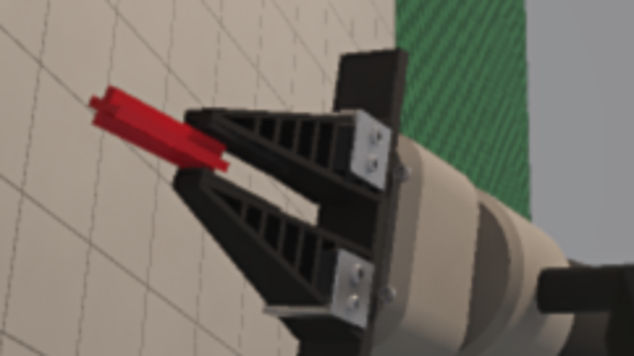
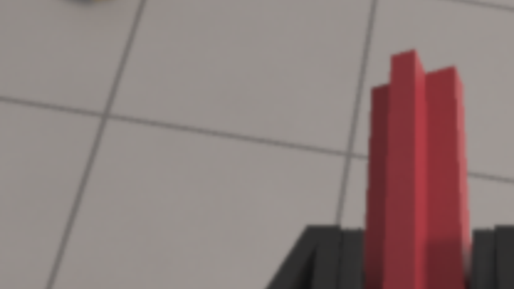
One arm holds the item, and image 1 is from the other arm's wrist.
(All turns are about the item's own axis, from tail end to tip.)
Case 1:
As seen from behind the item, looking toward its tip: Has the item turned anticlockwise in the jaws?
Yes

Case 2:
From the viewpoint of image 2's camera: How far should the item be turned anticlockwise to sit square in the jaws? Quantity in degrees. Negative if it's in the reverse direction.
-19

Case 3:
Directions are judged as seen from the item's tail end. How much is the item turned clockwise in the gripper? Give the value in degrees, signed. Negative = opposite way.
-19

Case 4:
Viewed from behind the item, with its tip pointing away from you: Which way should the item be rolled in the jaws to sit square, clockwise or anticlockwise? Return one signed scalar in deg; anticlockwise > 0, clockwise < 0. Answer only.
-19
